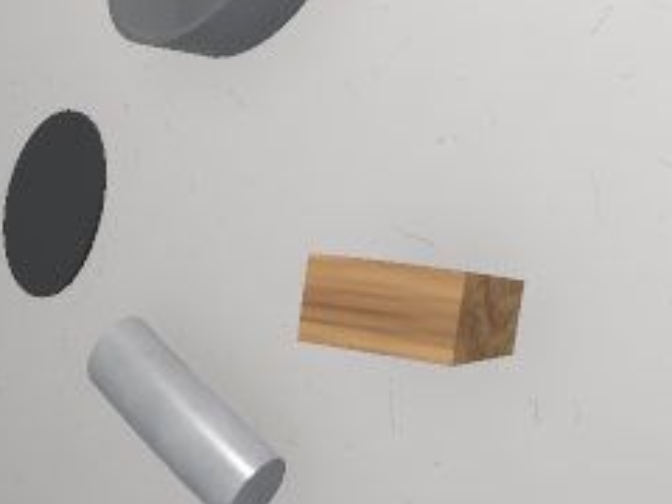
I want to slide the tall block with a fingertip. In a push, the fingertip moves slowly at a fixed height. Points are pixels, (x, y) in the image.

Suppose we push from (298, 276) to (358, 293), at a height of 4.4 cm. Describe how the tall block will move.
It slides along with almost no turn.

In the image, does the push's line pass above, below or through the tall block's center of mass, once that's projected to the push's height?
Through it
